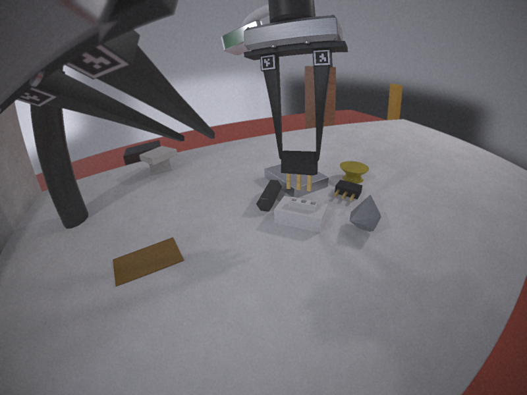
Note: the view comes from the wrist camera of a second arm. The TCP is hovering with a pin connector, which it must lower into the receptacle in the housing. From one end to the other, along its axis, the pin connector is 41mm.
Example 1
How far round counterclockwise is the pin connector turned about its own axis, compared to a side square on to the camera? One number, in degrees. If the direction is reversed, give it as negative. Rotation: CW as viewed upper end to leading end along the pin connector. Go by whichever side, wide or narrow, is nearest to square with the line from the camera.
-23
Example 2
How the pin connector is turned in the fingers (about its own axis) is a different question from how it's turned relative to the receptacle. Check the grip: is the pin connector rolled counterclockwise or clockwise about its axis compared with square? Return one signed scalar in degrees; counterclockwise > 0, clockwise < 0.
-6
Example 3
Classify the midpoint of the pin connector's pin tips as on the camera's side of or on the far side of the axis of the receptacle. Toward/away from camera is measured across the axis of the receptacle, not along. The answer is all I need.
Camera's side
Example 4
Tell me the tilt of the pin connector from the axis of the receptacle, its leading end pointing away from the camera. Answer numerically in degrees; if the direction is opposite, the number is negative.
-19
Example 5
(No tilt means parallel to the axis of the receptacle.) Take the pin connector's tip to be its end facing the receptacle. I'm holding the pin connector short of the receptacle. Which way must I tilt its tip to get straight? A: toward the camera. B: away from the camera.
B
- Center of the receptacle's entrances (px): [303, 201]
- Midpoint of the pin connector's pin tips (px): [298, 189]
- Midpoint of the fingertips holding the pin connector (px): [298, 159]
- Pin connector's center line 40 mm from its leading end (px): [299, 152]
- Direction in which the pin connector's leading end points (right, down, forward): [0.00, 0.98, 0.21]
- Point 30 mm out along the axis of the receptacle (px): [304, 178]
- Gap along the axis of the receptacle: 2.65 cm
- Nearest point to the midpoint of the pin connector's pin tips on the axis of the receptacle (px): [304, 181]
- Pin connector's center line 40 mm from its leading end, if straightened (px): [299, 154]
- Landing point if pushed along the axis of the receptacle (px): [298, 210]
